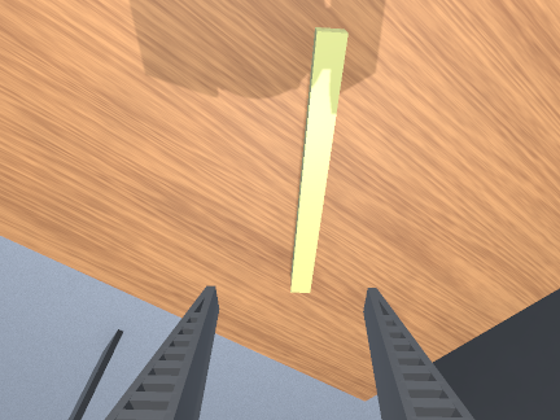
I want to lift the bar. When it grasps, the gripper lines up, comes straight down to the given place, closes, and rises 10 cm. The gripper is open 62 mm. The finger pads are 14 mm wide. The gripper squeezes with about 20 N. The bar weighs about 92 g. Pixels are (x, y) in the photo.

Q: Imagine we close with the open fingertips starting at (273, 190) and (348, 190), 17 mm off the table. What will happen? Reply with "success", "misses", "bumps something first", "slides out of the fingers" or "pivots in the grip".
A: success
